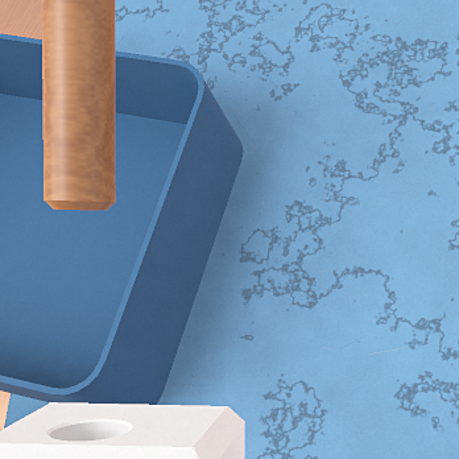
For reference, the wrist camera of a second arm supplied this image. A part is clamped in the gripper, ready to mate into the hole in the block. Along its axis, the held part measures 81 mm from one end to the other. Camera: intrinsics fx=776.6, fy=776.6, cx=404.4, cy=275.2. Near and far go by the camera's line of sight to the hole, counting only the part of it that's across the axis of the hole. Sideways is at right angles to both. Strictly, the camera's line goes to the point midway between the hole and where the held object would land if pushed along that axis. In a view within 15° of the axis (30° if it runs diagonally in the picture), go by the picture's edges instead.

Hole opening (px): [90, 429]
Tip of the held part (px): [80, 209]
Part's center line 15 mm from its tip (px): [79, 87]
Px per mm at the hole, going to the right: 8.6
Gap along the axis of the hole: 27.5 mm
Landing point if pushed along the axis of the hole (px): [81, 426]
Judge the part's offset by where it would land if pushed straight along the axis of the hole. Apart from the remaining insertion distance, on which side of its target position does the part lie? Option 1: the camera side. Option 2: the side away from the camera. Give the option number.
2
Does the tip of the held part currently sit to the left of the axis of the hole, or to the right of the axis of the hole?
Left
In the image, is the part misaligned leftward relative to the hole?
Yes
